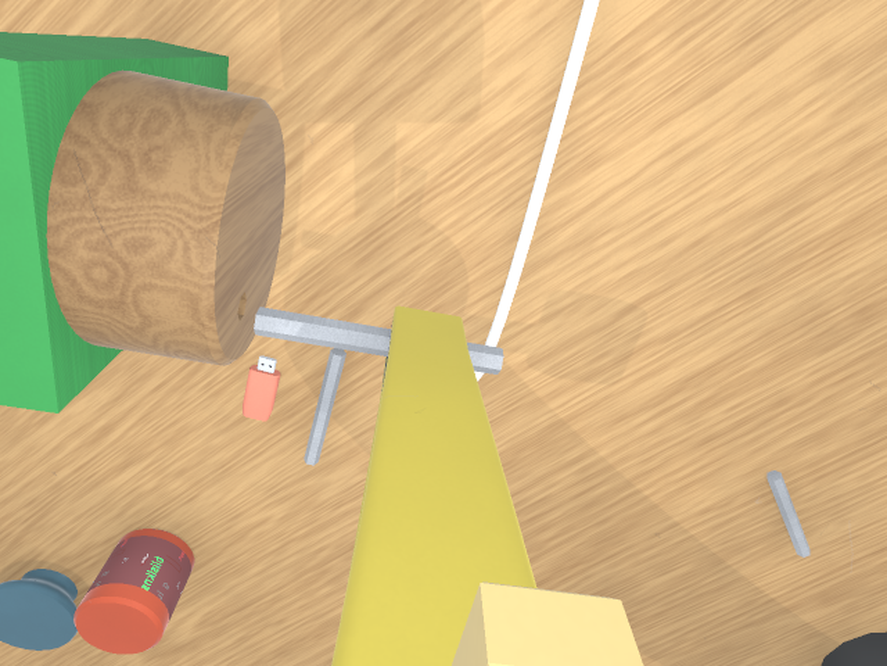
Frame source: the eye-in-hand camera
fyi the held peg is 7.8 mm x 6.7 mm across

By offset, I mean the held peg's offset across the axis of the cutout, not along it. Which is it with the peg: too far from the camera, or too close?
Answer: Too close to the camera, 5.6 mm.
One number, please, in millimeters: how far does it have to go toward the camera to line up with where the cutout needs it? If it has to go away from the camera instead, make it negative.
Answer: -5.6 mm
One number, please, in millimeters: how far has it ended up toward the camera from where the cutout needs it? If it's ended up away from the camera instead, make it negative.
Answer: +5.6 mm
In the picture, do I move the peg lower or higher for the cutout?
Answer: Move it higher in the picture.
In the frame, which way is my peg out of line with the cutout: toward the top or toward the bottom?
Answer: bottom
